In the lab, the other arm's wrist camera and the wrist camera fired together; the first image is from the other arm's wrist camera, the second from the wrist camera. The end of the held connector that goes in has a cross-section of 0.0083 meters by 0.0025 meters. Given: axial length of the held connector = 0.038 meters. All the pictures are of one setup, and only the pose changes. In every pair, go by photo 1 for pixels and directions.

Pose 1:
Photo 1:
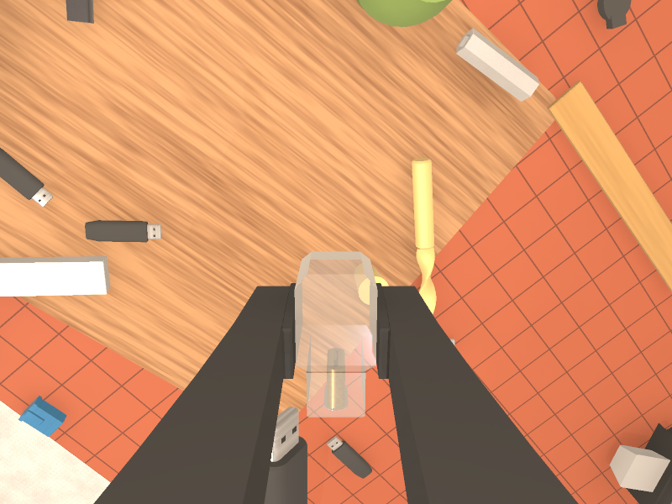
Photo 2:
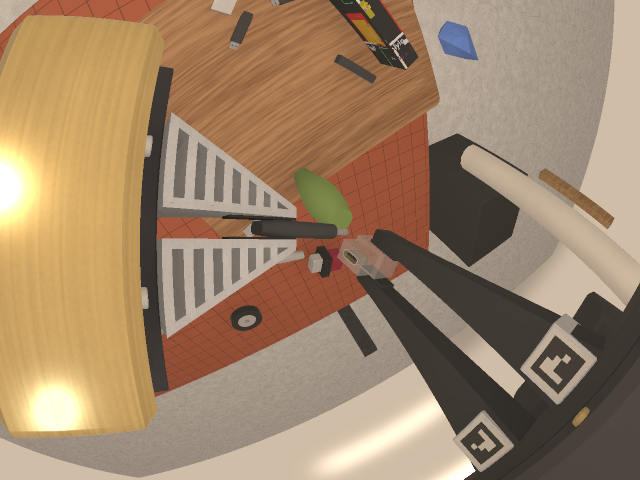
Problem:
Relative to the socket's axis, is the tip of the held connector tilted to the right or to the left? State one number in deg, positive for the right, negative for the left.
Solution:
1
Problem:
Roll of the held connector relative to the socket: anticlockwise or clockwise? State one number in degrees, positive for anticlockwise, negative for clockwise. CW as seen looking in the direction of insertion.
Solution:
29
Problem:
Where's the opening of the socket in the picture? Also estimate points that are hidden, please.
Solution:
(336, 395)
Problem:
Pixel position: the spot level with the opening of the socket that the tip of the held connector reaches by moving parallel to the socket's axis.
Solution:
(282, 385)

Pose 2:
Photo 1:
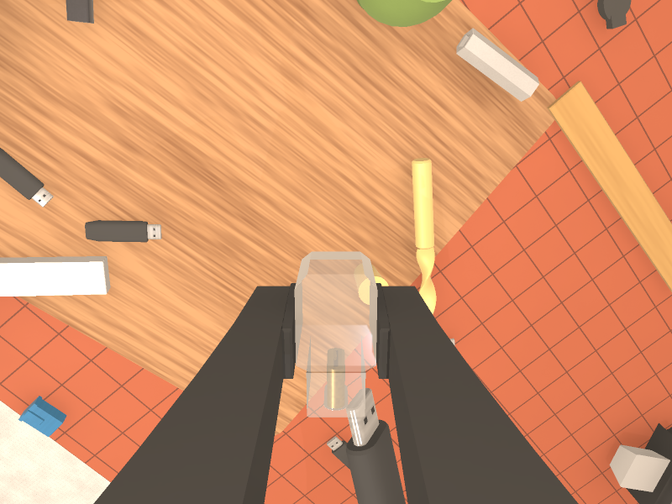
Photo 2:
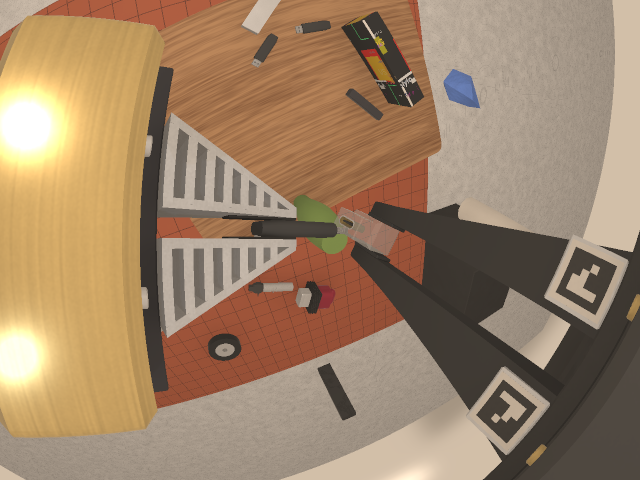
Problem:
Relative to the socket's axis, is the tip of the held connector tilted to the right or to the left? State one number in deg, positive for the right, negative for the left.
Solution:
-13
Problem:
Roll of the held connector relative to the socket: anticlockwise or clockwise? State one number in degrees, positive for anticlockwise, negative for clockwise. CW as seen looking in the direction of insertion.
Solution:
23
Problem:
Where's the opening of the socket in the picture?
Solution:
(336, 395)
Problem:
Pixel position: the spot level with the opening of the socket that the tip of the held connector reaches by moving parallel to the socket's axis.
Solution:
(358, 395)

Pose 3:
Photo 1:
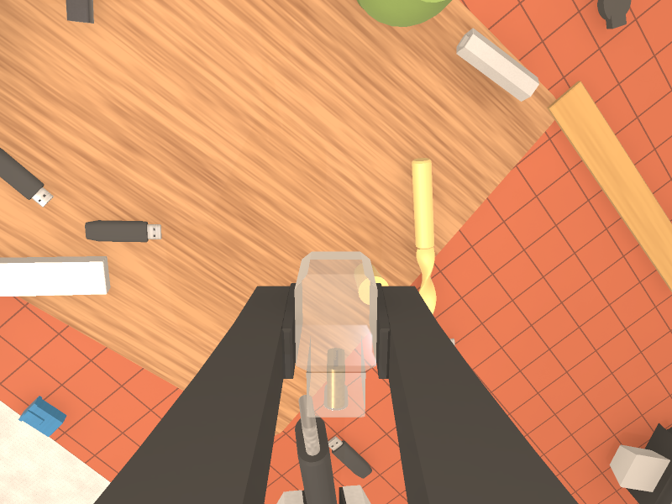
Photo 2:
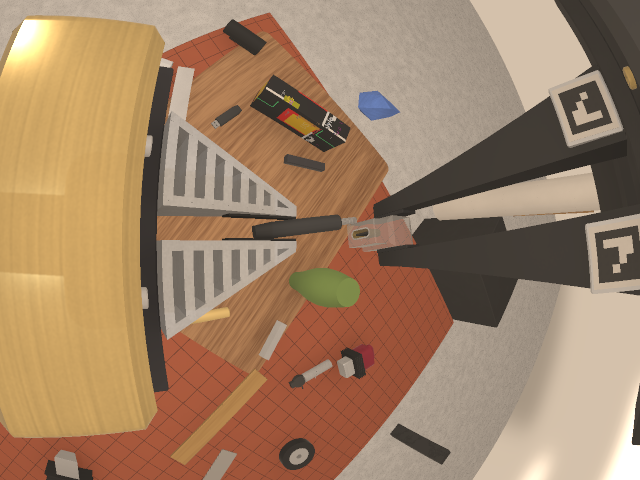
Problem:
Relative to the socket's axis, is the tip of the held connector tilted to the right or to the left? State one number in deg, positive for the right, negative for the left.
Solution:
-6
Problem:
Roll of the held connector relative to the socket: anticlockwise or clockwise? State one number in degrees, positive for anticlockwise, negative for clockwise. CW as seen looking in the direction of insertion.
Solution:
-8
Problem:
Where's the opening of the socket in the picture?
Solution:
(336, 395)
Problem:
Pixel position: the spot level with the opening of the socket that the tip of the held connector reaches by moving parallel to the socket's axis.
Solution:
(306, 394)
